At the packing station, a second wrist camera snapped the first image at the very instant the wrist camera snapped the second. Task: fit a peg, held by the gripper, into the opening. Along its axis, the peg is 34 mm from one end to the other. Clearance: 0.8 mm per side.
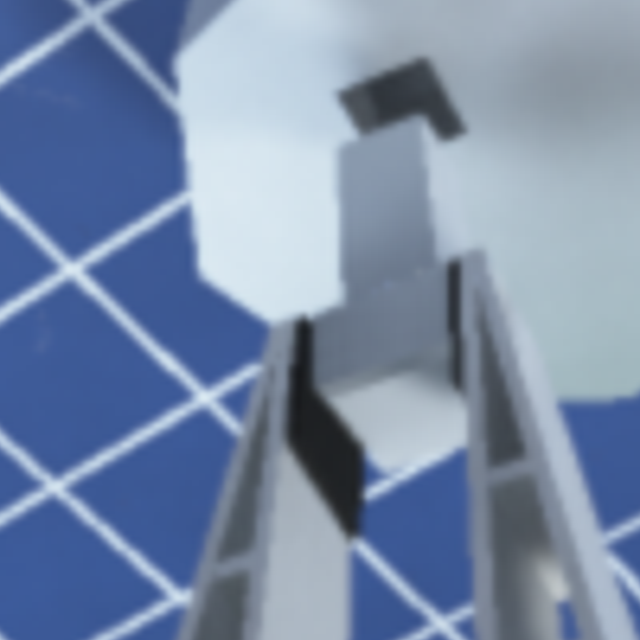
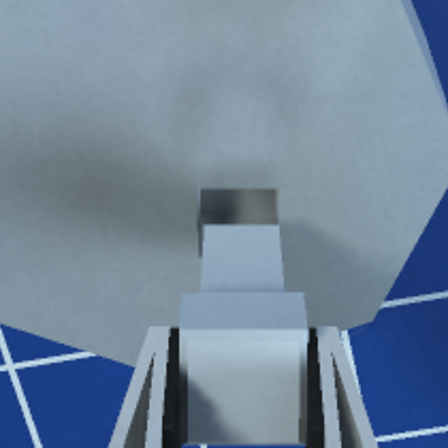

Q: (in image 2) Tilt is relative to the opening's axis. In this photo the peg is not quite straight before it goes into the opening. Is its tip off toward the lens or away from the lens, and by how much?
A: Away from the lens, 10°

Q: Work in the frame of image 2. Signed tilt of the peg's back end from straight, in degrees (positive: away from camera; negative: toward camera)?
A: -10°

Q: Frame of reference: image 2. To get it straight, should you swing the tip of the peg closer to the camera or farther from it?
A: closer
